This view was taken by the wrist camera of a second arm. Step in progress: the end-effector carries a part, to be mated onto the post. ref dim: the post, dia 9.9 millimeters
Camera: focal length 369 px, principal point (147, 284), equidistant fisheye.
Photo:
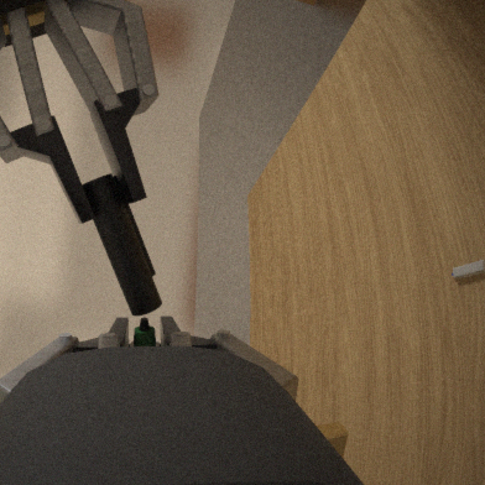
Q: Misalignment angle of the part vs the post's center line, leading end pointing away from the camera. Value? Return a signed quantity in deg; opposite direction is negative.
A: -2

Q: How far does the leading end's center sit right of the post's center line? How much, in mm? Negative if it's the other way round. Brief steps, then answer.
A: Leading end at (147, 308), post at (144, 318)
Gap along the axis ≈ 4.8 mm
Pushed straight on, it lands at (147, 319)
Its miss has a component of 3.0 px right
Scale that way ≈ 2.38 px/mm
Offset = 3.0 / 2.38 = 1.3 mm
Answer: 1.3

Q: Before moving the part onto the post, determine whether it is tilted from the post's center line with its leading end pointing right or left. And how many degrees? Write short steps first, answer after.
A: Leading end at (147, 308)
50 mm back along its center line: (101, 195)
If it were straight, that would be at (145, 186)
The difference has a component of 44.0 px left
At about 2.58 px/mm, that's 44.0 / 2.58 = 17.1 mm
Its tail end leans asin(17.1 / 50) = 20° that way, so its leading end points right
Answer: Right, 20°

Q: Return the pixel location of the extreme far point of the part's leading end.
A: (147, 303)

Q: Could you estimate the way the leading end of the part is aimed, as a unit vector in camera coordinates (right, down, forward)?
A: [0.36, 0.90, 0.25]

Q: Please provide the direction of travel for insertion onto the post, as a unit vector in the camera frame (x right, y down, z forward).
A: [0.02, 0.96, 0.30]

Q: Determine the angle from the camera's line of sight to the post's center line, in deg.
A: 67°
